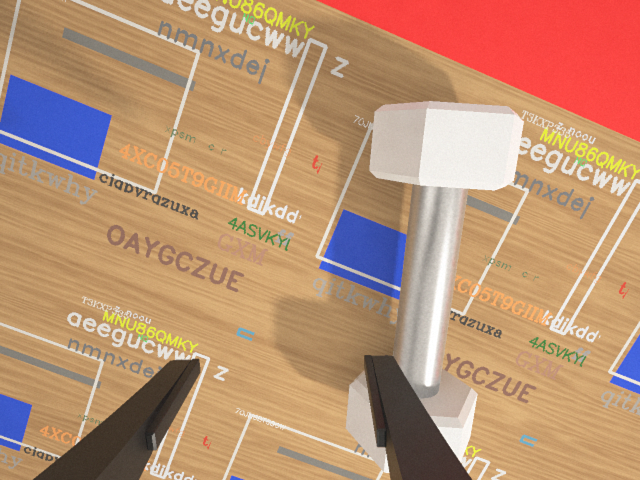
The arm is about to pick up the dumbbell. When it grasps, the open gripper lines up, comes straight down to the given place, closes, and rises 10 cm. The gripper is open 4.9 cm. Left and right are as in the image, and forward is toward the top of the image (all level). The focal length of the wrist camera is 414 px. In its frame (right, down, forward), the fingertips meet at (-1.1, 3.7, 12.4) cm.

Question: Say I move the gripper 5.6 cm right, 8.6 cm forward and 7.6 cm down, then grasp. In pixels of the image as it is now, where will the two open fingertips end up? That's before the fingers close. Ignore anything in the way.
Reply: (370, 94) and (485, 89)

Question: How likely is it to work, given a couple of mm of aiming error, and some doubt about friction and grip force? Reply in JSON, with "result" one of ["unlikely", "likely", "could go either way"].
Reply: {"result": "unlikely"}

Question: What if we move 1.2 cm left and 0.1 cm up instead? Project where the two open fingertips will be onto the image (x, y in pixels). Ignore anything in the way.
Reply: (158, 365) and (322, 362)
